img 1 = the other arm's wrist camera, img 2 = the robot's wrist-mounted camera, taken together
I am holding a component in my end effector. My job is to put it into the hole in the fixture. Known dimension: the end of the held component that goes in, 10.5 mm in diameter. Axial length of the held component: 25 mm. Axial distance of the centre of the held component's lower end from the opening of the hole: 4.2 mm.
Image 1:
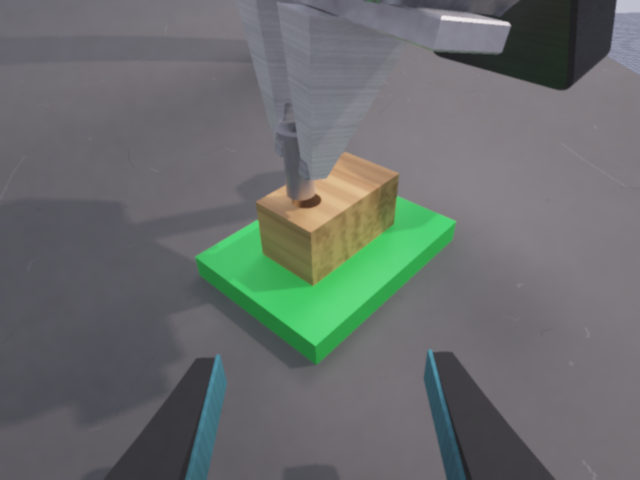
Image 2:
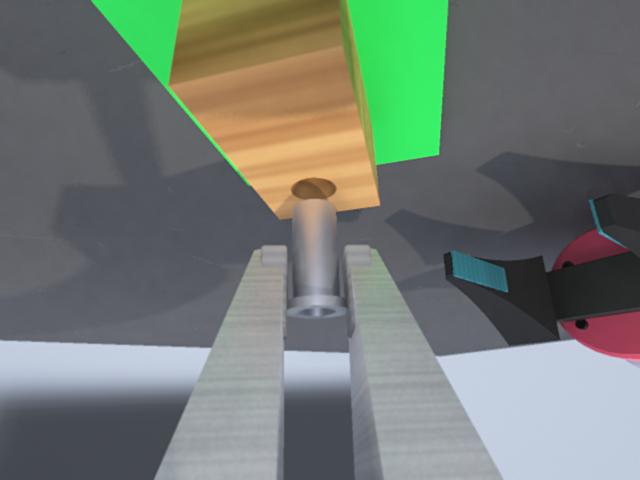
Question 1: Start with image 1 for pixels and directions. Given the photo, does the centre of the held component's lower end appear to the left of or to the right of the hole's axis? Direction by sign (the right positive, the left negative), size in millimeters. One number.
-1.9
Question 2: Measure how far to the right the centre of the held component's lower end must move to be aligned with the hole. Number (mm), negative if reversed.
1.9
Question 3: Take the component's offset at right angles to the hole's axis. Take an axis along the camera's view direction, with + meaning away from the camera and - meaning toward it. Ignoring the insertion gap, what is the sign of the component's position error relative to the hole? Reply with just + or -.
-
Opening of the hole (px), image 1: (306, 200)
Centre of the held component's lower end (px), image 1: (300, 192)
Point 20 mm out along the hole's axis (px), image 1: (304, 151)
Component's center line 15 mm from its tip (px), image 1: (298, 155)
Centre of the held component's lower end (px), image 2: (314, 209)
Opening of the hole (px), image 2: (313, 189)
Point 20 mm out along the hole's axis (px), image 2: (315, 268)
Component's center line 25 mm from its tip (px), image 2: (316, 311)
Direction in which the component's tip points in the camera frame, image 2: [-0.03, -0.92, 0.38]
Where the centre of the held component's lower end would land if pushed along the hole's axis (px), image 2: (313, 194)
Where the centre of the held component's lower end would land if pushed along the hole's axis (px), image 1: (301, 202)
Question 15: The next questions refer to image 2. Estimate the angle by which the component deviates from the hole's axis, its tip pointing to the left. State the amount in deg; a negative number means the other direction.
0.0
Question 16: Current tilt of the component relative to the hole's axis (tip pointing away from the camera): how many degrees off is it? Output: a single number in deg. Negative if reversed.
0.0
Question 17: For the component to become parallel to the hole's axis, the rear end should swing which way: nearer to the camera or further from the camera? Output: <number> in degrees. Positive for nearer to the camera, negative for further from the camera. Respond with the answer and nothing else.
0.0
